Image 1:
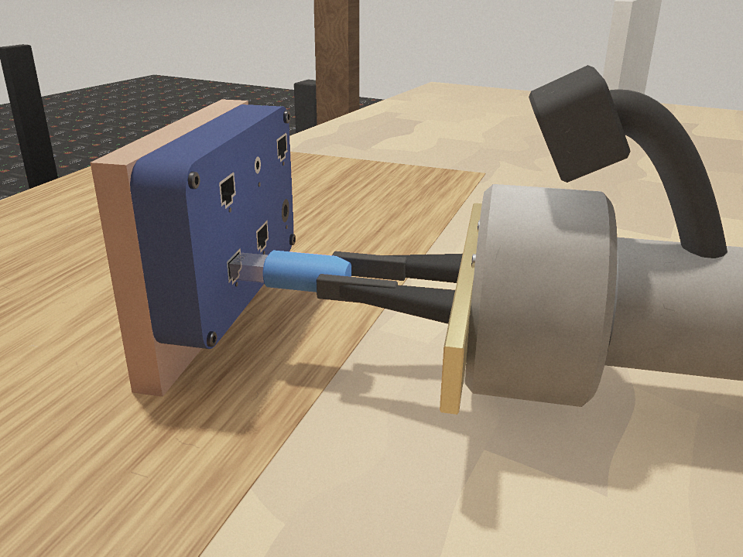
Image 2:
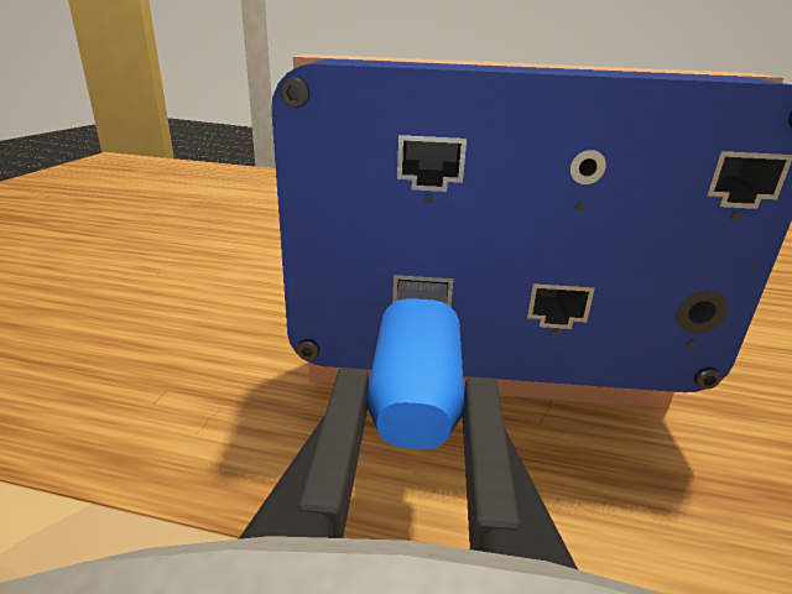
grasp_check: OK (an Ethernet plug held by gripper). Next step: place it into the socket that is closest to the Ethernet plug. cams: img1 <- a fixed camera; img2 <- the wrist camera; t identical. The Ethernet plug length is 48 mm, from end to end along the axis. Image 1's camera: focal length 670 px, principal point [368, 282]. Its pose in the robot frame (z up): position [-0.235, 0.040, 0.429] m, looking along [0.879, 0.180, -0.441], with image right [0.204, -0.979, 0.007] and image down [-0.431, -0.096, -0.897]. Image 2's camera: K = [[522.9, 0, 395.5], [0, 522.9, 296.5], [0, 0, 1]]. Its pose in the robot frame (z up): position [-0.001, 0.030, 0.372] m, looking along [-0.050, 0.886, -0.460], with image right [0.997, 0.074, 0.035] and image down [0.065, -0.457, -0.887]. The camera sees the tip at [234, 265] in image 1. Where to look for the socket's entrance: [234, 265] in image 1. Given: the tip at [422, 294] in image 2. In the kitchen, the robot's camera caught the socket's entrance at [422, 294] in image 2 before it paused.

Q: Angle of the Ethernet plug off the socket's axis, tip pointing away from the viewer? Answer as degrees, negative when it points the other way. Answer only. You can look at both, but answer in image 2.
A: 0.0
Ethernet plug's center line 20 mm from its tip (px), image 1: [281, 269]
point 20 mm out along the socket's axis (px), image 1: [281, 269]
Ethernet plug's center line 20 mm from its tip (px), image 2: [419, 337]
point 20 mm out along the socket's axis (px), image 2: [419, 337]
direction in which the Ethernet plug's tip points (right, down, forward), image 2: [0.07, -0.46, 0.89]
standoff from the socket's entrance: 0.2 mm
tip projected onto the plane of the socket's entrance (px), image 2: [422, 293]
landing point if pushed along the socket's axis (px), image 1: [234, 265]
